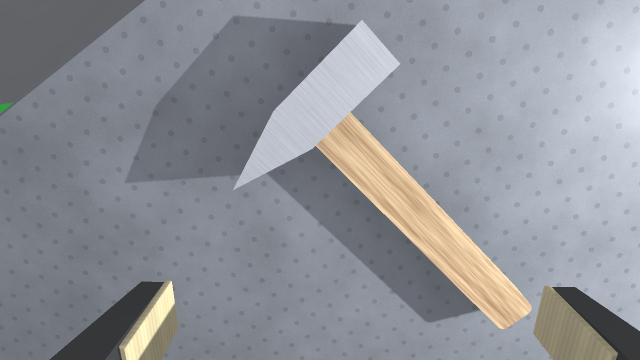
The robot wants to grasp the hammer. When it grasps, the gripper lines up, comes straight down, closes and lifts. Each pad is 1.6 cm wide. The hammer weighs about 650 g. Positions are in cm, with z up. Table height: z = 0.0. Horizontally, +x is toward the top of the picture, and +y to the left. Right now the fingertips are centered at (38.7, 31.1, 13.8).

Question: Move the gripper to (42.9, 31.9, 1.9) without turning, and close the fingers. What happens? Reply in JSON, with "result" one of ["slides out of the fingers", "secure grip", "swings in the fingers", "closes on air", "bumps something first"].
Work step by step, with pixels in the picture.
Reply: Open fingertips: (234, 105) and (418, 107)
Their height above the table: 1.9 cm
Way in: clear.
The fingers overlap it by 1.0 cm from their tips.
Width at the pads: 5.2 cm
Once gripped, the pads press on it about 30° from head-on.
Weight: about 650 g
Center of mass: (329, 116), 0.8 cm horizontally from the middle of where it's gripped
The pads can hold that.
Answer: {"result": "secure grip"}

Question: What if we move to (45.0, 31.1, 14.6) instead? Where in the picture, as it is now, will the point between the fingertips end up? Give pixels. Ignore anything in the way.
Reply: (368, 80)

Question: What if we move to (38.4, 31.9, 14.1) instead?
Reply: (330, 323)

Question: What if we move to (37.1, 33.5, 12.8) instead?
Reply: (278, 327)

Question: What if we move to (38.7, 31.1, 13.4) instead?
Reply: (354, 297)

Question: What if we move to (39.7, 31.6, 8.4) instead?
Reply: (333, 203)
